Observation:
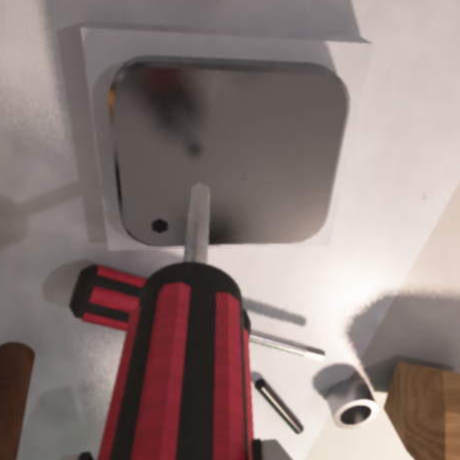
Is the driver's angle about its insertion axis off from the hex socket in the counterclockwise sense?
Yes.

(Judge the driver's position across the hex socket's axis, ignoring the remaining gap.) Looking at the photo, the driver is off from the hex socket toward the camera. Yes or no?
Yes

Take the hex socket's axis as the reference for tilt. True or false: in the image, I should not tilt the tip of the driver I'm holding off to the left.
False

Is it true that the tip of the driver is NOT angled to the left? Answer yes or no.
yes

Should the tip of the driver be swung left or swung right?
It should be swung left.

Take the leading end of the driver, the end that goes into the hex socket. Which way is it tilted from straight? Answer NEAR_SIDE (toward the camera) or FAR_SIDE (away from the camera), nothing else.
NEAR_SIDE

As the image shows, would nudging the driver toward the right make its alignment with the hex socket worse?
Yes

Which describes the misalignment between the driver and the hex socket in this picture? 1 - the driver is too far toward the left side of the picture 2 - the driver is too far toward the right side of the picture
2

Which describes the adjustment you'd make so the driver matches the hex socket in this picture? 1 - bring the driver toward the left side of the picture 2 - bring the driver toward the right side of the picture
1
